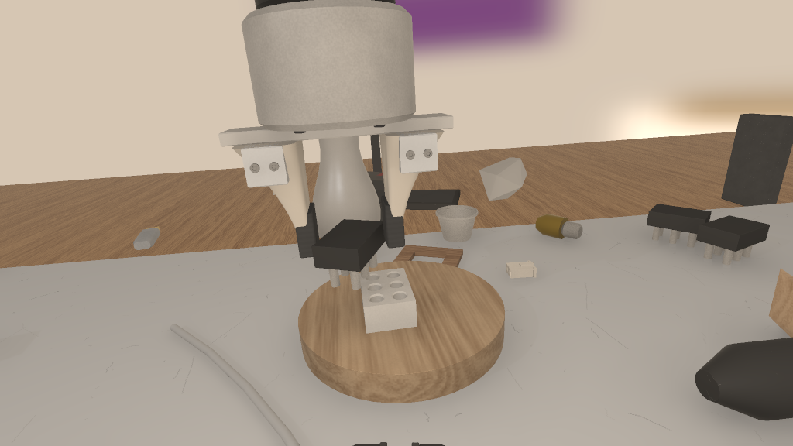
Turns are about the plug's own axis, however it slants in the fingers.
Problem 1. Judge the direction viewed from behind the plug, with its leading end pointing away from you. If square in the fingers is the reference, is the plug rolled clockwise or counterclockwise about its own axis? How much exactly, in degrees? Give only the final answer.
clockwise, 27°
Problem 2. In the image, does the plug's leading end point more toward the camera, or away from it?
away
